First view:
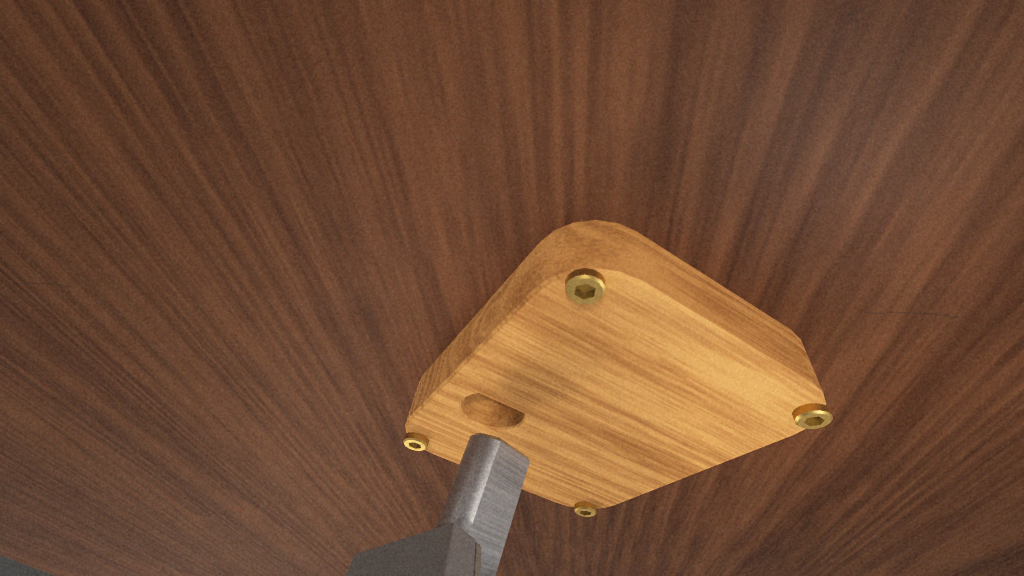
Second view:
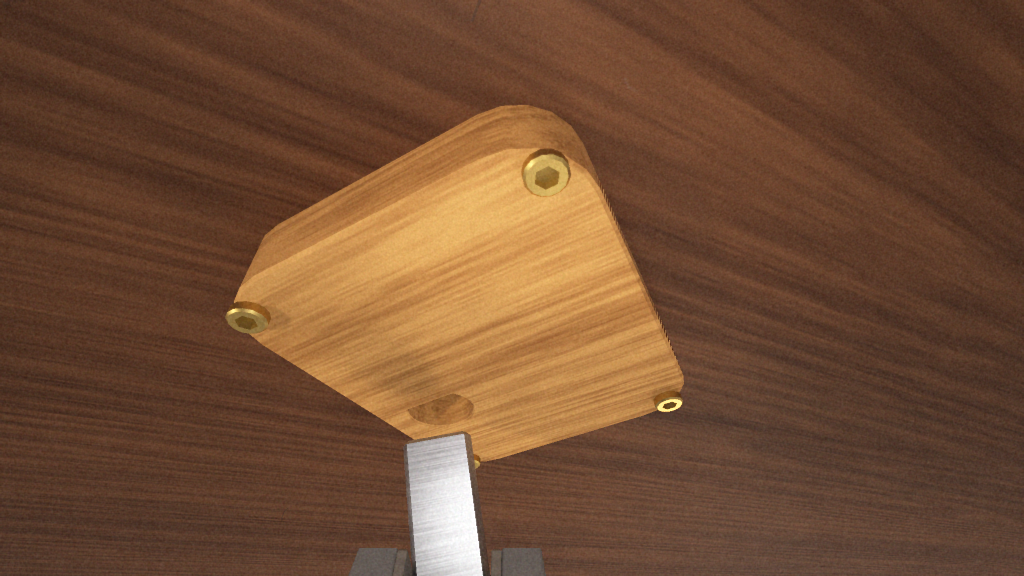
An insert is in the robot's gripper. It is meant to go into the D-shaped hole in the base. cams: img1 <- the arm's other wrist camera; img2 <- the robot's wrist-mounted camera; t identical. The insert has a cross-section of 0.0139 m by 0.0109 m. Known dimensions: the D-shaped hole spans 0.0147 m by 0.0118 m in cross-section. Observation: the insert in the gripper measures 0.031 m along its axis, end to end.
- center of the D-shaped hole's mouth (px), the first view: [492, 412]
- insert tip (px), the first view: [502, 445]
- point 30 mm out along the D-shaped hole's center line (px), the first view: [465, 558]
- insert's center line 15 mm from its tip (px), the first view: [476, 520]
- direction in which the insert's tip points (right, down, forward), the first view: [0.32, -0.81, 0.49]
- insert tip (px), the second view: [437, 438]
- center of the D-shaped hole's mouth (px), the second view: [440, 410]
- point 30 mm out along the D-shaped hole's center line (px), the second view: [435, 560]
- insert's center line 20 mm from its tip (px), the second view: [448, 547]
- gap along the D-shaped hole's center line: 8.7 mm
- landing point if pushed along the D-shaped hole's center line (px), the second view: [438, 401]
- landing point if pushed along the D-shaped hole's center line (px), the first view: [507, 408]

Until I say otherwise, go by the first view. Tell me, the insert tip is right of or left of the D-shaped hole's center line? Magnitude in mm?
right, 3.3 mm

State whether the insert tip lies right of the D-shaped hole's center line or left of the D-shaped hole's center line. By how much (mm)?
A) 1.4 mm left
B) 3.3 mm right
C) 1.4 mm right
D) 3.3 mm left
B

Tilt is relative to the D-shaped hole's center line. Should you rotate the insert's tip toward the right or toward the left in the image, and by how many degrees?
Toward the left, 10°

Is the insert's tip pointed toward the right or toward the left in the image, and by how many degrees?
Toward the right, 10°

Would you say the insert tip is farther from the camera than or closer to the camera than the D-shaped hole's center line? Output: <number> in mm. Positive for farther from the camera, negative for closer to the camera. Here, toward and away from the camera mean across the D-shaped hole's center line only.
-2.5

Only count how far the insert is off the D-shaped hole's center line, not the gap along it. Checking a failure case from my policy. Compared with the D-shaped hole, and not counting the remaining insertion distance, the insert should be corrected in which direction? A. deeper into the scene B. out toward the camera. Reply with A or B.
A

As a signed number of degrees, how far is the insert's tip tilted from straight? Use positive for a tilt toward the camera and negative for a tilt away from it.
+16°

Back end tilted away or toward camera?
away

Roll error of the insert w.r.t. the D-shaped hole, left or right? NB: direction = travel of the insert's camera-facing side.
right

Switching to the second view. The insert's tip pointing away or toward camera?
toward
